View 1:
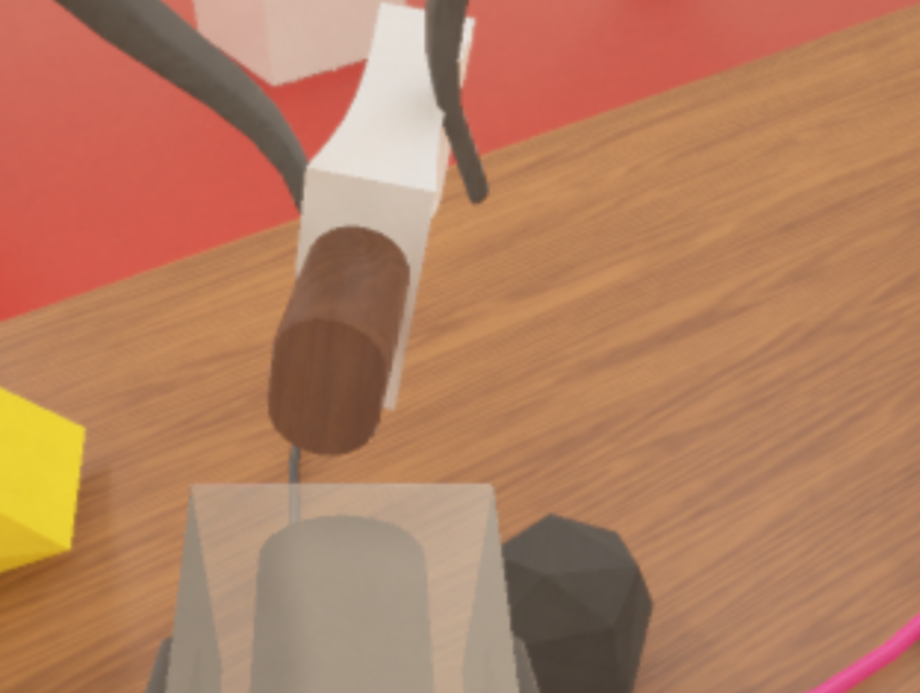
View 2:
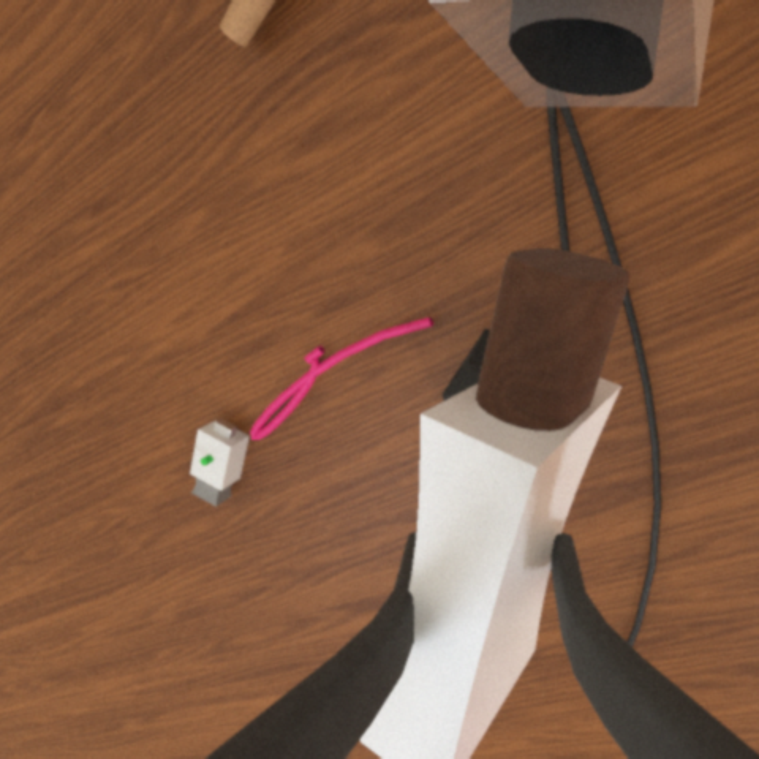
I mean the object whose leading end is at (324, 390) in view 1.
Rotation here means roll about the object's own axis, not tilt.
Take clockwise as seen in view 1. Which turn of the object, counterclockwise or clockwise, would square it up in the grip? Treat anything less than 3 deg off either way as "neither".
Counterclockwise
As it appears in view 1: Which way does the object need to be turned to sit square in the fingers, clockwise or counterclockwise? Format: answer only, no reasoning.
Counterclockwise
